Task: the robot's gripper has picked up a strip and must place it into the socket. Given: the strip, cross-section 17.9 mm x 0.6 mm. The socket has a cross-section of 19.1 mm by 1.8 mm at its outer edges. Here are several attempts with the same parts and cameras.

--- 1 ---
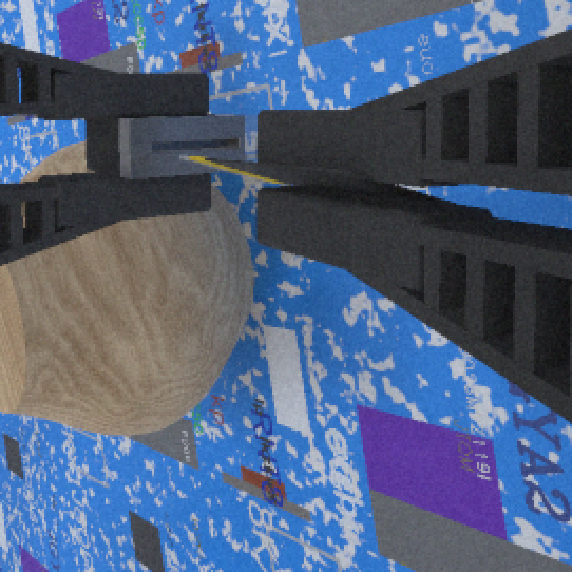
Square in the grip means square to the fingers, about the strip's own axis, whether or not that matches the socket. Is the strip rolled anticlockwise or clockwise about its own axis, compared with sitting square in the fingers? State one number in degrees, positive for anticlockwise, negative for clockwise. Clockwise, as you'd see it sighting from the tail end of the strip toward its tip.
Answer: -16
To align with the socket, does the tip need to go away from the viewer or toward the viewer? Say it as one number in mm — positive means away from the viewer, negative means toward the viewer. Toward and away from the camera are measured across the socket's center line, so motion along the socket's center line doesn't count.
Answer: -1
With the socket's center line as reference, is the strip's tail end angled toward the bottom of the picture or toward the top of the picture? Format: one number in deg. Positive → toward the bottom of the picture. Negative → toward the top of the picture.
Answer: -1
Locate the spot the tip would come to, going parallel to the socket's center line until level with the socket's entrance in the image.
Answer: (198, 165)
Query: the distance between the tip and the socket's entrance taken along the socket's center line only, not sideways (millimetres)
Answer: 9 mm

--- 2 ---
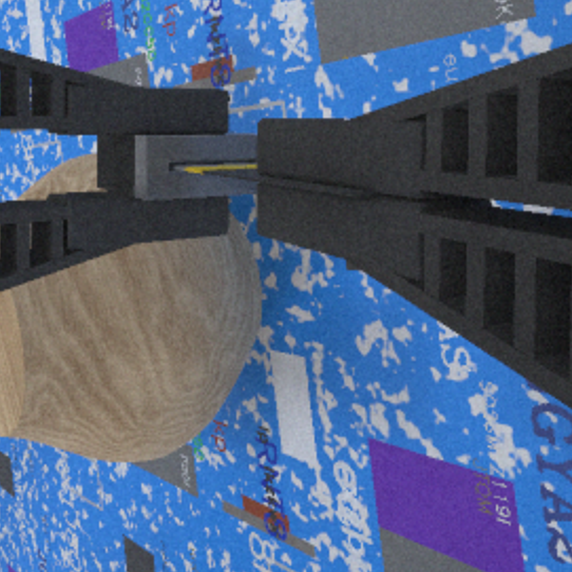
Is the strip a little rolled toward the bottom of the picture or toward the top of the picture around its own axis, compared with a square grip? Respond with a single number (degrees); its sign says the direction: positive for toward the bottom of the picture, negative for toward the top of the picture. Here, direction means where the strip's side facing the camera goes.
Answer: 0
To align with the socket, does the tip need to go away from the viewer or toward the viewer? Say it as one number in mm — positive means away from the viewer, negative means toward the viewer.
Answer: 0
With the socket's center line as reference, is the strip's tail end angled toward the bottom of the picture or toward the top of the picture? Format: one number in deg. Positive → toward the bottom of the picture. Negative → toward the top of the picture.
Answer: 0
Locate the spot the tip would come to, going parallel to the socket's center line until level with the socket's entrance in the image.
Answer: (217, 165)
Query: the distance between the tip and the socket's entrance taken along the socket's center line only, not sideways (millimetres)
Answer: 0 mm

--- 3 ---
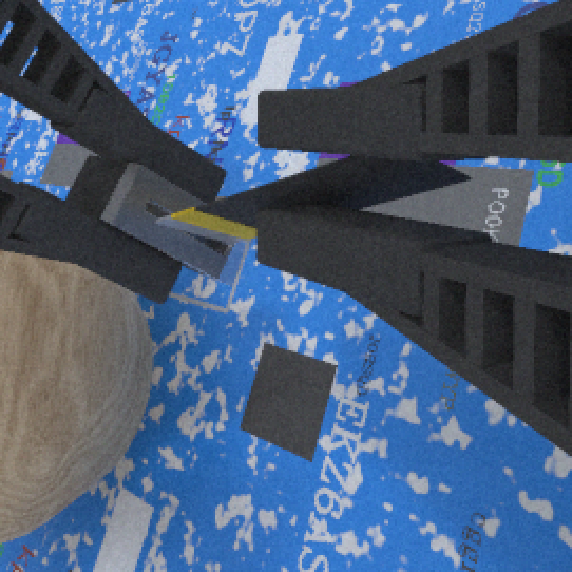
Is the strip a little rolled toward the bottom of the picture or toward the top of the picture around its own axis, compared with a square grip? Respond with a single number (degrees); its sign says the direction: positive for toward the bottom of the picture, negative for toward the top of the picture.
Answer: -19
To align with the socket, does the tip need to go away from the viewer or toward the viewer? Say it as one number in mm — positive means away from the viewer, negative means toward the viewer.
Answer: 0
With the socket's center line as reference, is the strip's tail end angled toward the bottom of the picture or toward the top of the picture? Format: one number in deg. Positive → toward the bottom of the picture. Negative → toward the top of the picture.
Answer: -23
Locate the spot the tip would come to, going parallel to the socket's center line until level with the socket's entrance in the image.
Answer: (187, 229)
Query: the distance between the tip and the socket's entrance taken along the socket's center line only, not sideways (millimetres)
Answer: 3 mm

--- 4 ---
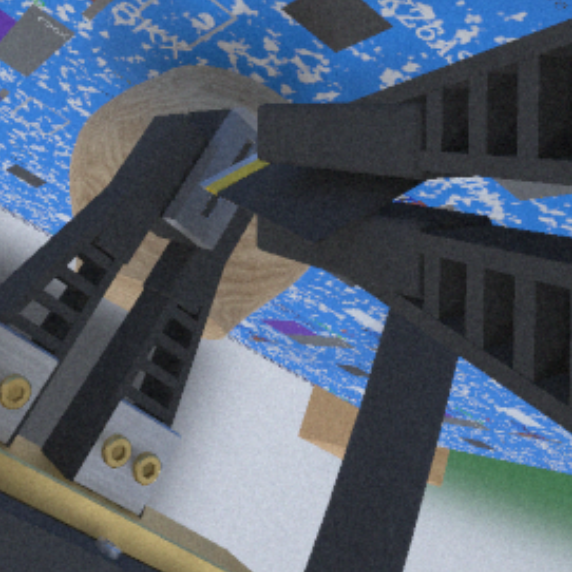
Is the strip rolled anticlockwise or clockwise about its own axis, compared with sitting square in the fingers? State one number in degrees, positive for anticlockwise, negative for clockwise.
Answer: 27
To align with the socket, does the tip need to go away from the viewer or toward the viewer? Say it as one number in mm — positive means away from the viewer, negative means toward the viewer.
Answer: 7
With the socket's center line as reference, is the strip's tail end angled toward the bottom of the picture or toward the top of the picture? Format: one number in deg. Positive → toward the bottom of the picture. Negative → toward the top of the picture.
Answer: 6
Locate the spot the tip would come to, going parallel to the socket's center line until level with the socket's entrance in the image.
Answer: (201, 161)
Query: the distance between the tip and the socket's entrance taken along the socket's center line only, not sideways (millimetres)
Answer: 14 mm

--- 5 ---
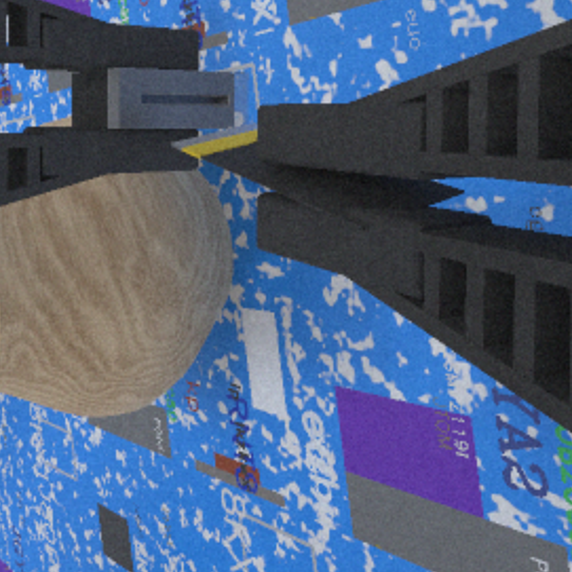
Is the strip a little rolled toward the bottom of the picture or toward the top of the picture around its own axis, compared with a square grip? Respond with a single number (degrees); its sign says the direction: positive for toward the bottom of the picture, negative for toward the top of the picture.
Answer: 12
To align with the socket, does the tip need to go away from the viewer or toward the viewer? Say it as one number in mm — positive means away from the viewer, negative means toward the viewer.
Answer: -1
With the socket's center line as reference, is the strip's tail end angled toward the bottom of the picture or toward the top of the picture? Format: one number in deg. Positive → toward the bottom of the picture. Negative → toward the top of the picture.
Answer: 10
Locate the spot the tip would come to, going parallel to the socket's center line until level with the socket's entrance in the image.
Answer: (190, 132)
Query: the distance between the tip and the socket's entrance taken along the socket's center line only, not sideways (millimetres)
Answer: 9 mm

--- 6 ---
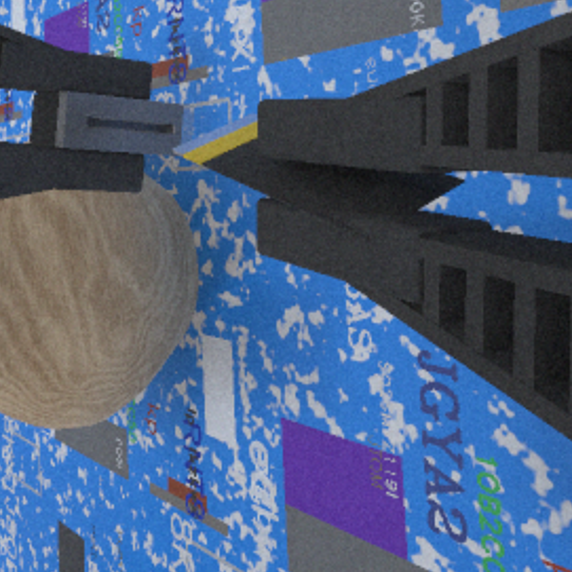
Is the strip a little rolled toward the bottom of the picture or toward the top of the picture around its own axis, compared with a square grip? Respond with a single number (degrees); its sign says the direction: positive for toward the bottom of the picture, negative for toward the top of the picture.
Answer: 21
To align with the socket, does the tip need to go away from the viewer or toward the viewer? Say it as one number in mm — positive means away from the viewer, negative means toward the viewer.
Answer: -6
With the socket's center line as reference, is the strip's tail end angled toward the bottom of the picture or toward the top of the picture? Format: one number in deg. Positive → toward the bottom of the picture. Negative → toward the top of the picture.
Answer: 10
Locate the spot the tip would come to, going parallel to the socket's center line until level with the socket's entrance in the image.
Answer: (158, 129)
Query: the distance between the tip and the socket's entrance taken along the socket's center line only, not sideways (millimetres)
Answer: 23 mm
